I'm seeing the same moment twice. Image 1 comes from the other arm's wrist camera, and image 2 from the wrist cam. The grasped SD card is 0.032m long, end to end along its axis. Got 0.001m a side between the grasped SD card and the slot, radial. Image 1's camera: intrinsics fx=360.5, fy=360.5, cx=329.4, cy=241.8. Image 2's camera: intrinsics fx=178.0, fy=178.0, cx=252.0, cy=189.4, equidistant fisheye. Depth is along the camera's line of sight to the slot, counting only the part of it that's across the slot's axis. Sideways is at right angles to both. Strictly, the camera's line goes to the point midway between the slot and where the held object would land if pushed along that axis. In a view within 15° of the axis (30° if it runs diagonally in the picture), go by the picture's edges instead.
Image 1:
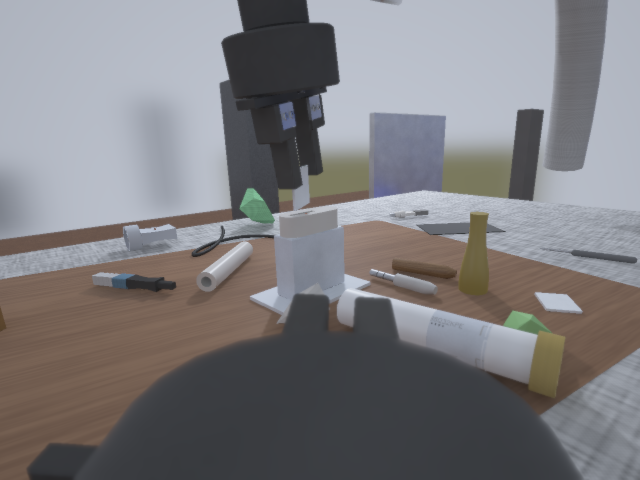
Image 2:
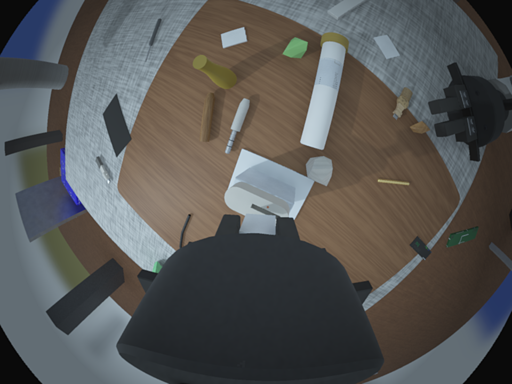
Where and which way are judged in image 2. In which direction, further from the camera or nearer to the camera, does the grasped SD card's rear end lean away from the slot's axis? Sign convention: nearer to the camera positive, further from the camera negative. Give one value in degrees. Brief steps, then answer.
Leading end at [260, 215]
20 mm back along its center line: [258, 226]
If it were straight, that would be at [254, 227]
The difference has a component of 2.2 px nearer to the camera
At about 1.17 px/mm, that's 2.2 / 1.17 = 1.9 mm
Its rear end leans asin(1.9 / 20) = 5° that way, so its leading end points further from the camera
So: 5
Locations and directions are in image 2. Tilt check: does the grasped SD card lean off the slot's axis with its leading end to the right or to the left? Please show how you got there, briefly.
Leading end at [260, 215]
20 mm back along its center line: [258, 226]
If it were straight, that would be at [254, 227]
The difference has a component of 2.9 px to the right
At about 1.39 px/mm, that's 2.9 / 1.39 = 2.1 mm
Its rear end leans asin(2.1 / 20) = 6° that way, so its leading end points to the left
So: Left
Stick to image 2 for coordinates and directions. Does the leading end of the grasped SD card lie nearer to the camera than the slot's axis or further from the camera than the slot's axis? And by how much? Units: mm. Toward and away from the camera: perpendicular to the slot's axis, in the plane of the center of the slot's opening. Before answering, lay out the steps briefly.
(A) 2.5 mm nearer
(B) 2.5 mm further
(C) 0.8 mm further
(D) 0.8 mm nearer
Image 2: leading end at [260, 215], slot at [265, 212]
Image 1: leading end at [301, 206], slot at [301, 213]
Let g be the gap along the axis, d the offset away from image 2's camera, and s the offset to the right in image 2
s ≈ -2.4 mm
In image 2 it looks 4.3 mm out along the axis: 0.45 g + 0.89 d + 0.02 s = 4.3
In image 1 it looks 5.3 mm out along the axis: 0.98 g + 0.14 d - 0.12 s = 5.3
Solving: g = 4.8 mm, d = 2.5 mm
So: B
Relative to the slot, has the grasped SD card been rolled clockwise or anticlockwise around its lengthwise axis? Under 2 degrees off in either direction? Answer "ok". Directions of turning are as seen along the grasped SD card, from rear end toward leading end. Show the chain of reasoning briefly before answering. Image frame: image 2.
Across its leading end, its midline runs from [246, 214] to [275, 216]
Matched to the slot, that would run from [247, 210] to [274, 221]
So it's rolled about 20° anticlockwise
So: Anticlockwise
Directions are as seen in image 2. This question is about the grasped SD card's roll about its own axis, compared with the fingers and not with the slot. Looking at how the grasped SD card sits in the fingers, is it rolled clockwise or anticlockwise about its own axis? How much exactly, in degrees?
0 degrees
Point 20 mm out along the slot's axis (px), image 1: [300, 188]
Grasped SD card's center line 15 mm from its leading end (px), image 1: [300, 188]
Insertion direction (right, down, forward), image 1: [0.02, 0.96, 0.26]
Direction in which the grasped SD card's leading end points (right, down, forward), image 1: [0.03, 0.92, 0.39]
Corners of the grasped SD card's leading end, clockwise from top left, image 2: [246, 213], [275, 215], [275, 217], [246, 215]
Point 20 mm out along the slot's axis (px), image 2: [260, 223]
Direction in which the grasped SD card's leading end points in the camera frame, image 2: [0.12, -0.26, 0.96]
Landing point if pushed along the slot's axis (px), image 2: [261, 213]
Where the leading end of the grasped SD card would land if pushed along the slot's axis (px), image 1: [302, 212]
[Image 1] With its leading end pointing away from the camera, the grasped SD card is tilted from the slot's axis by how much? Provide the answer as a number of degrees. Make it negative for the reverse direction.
8
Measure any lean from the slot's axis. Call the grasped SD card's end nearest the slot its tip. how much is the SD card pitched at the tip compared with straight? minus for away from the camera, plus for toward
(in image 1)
-8°
